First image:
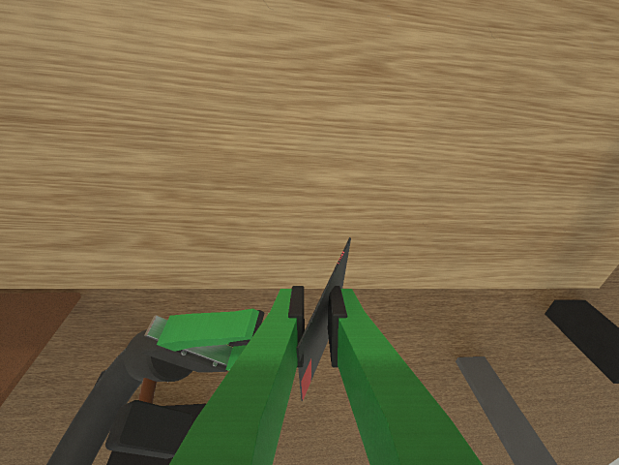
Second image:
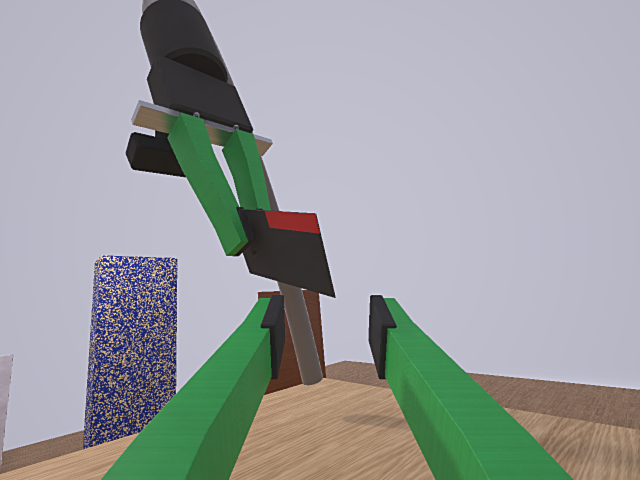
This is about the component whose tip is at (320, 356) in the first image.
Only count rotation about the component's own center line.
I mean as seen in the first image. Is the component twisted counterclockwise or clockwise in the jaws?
Clockwise
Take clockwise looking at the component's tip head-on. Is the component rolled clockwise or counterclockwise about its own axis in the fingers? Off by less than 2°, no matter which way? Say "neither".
Counterclockwise
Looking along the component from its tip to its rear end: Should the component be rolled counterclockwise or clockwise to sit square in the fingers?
Clockwise
